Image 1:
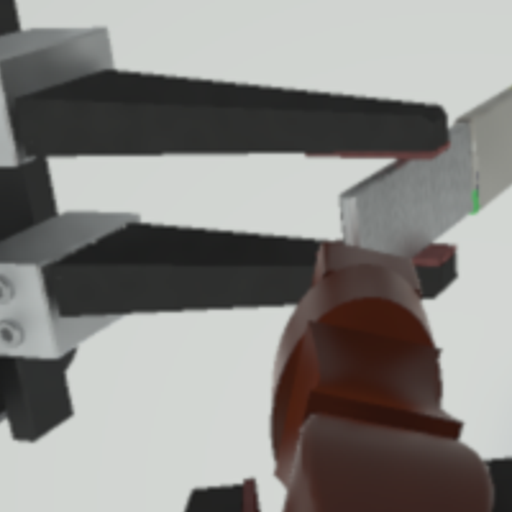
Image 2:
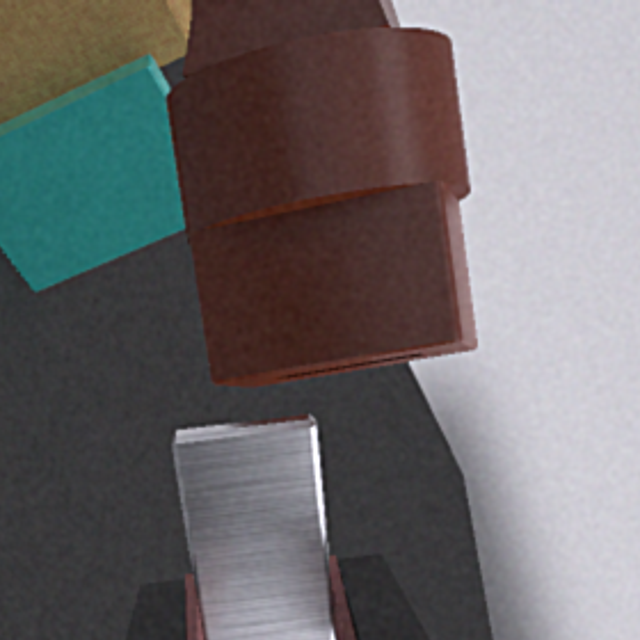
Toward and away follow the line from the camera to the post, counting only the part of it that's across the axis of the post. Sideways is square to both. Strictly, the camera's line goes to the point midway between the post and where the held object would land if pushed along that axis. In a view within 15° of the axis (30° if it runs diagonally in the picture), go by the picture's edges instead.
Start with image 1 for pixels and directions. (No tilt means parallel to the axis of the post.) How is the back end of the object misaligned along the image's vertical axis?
Tilted down
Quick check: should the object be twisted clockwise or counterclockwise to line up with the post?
counterclockwise
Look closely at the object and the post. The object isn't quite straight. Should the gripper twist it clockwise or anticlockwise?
anticlockwise
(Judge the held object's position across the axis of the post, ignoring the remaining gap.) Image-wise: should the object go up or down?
Up
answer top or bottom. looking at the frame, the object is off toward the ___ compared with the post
bottom
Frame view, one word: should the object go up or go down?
up
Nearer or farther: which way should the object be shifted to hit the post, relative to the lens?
Nearer
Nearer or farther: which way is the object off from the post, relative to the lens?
Farther
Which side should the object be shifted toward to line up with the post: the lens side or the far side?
the lens side
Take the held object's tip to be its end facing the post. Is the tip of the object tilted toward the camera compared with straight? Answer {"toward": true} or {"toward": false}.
{"toward": false}
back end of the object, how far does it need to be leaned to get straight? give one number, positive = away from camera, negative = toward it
+23°
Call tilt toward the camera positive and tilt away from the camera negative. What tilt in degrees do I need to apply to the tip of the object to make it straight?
+23°
